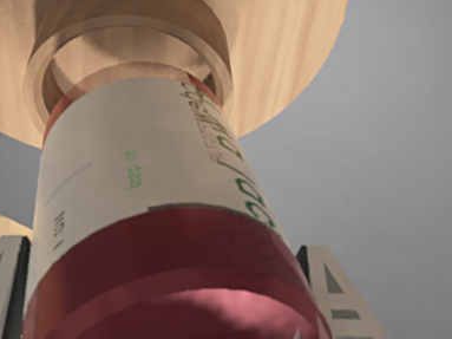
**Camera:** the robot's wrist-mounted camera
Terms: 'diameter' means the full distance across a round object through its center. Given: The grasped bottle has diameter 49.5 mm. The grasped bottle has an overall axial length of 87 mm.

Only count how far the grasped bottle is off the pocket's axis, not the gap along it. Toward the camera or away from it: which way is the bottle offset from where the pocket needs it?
Away
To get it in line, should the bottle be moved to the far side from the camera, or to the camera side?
To the camera side, 1.3 mm.
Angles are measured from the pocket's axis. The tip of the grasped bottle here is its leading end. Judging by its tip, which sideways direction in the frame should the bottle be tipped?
Right
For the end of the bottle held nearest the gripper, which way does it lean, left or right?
right
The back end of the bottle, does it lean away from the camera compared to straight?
No
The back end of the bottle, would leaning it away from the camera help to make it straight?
Yes
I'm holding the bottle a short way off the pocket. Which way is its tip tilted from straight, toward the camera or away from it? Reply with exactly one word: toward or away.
away
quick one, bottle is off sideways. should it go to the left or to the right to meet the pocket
to the left
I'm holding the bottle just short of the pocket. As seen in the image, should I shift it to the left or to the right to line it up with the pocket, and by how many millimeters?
To the left, 3.0 mm
